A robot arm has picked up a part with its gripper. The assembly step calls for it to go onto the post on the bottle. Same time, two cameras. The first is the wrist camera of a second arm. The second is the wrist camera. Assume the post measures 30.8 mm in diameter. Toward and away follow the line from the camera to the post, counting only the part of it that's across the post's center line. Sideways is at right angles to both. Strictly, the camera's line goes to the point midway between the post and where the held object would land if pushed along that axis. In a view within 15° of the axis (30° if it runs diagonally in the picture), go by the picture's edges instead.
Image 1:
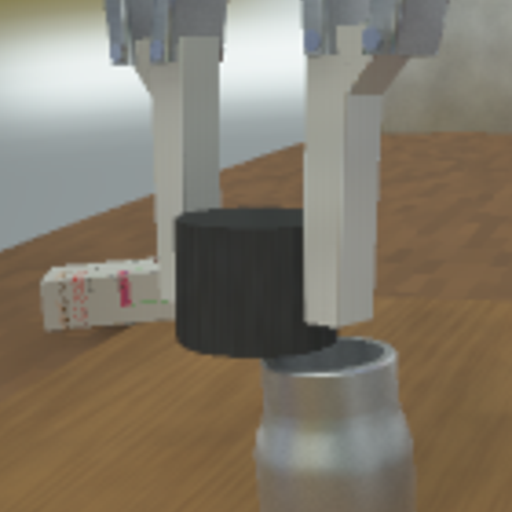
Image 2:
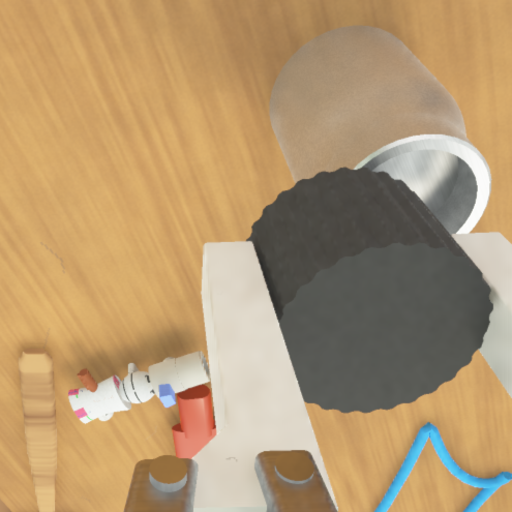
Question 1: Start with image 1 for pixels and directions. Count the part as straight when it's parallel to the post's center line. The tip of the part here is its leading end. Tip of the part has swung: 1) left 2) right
1
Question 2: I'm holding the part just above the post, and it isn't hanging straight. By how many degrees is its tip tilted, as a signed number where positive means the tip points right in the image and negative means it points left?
-4°
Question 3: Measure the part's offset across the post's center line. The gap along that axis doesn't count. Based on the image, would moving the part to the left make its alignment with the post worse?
Yes
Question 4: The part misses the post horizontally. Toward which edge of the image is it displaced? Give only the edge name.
left
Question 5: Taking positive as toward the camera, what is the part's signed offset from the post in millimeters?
-4.5 mm
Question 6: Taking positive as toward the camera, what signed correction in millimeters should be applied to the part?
+4.5 mm
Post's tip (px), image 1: (328, 353)
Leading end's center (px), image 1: (257, 338)
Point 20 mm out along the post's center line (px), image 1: (323, 266)
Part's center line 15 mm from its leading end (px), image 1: (256, 273)
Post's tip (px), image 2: (410, 207)
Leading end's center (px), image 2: (334, 251)
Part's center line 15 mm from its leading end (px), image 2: (357, 293)
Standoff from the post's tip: 3.5 mm
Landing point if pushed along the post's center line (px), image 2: (329, 241)
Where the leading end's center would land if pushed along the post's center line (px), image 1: (258, 353)
